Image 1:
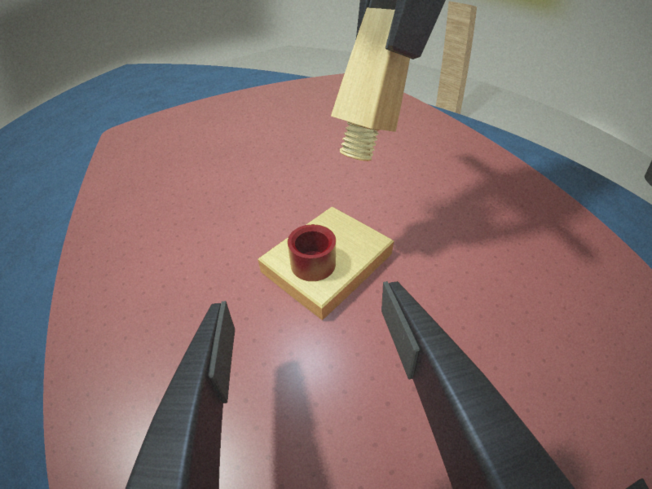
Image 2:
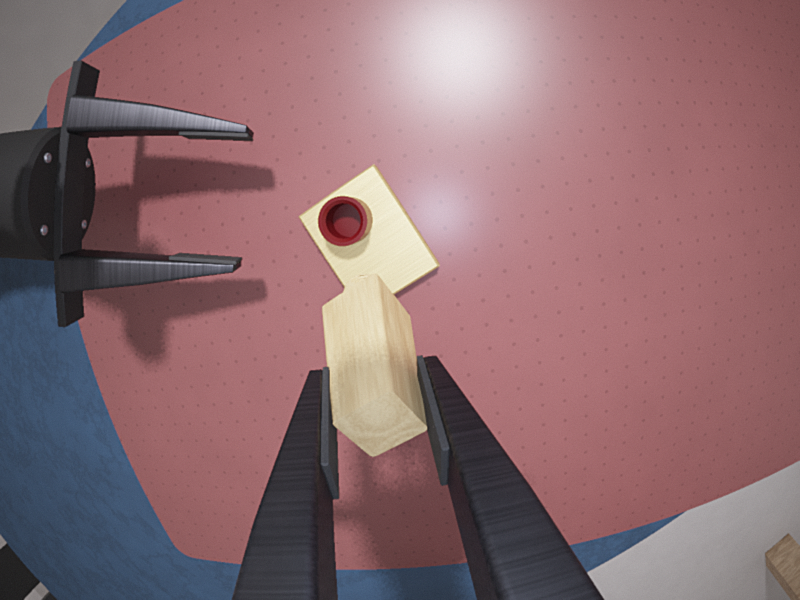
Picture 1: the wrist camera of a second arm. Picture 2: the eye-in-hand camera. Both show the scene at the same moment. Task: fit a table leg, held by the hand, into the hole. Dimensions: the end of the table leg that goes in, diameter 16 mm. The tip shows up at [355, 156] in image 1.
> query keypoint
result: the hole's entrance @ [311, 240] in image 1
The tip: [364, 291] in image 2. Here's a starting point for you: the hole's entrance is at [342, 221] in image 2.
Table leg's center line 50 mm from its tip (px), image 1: [382, 52]
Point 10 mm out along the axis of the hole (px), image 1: [310, 224]
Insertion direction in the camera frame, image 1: [0.01, 0.71, 0.70]
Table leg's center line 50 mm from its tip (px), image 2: [374, 377]
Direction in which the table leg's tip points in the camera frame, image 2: [-0.13, -0.49, 0.86]
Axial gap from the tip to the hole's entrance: 33.1 mm
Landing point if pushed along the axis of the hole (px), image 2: [376, 277]
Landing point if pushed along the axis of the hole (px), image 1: [352, 211]
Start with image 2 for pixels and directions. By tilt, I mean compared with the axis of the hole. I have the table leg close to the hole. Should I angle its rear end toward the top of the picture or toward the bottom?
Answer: Top
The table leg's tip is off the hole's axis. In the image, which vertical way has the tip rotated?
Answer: Up
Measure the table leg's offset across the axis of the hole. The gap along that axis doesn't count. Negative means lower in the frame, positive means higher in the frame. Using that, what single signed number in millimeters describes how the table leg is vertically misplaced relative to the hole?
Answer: -25.9 mm
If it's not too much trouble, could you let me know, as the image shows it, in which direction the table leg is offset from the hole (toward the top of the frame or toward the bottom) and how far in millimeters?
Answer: Toward the bottom of the frame, 25.9 mm
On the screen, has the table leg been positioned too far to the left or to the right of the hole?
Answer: It has been positioned too far to the right.
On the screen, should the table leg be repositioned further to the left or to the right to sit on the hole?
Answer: It should be repositioned further to the left.
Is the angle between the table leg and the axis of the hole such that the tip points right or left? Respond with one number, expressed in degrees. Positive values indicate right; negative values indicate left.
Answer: -12
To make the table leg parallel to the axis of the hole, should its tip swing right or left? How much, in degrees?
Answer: Right, 12°
